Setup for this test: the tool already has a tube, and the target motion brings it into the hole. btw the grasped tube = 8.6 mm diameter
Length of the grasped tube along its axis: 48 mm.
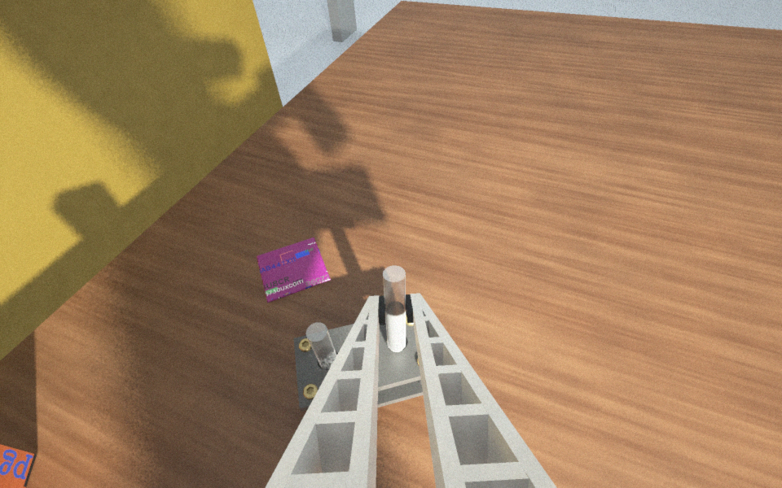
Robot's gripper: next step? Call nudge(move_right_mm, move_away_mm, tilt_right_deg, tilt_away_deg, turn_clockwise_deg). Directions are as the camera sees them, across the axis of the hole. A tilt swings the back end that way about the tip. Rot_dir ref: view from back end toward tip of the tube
nudge(0.2, 1.9, -1, -7, 0)

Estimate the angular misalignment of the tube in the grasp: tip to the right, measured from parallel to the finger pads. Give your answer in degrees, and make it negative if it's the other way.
-1
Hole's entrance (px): [396, 341]
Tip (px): [396, 344]
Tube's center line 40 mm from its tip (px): [394, 287]
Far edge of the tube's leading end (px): [396, 337]
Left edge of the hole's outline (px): [385, 342]
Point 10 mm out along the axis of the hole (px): [395, 331]
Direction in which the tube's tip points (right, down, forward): [0.03, 0.74, 0.67]
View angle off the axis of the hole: 26°
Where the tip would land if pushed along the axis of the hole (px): [396, 345]
